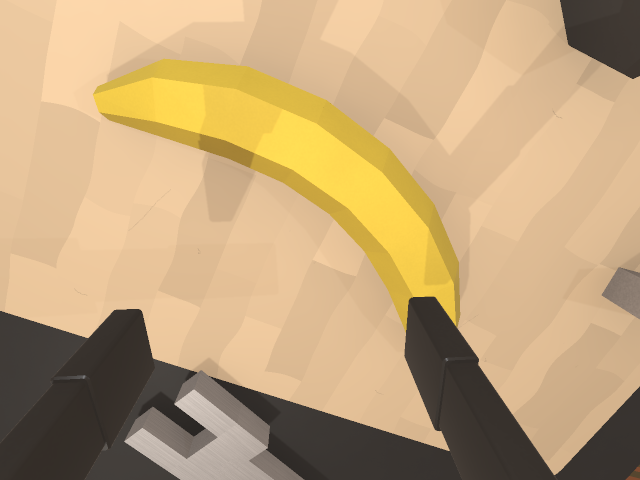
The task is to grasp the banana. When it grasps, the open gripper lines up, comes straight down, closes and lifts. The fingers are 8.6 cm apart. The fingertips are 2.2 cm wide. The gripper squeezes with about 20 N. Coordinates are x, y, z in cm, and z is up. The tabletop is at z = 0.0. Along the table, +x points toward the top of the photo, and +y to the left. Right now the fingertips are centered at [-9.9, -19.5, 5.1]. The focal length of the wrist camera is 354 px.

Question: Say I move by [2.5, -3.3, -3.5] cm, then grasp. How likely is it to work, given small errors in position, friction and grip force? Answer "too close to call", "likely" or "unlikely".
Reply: too close to call
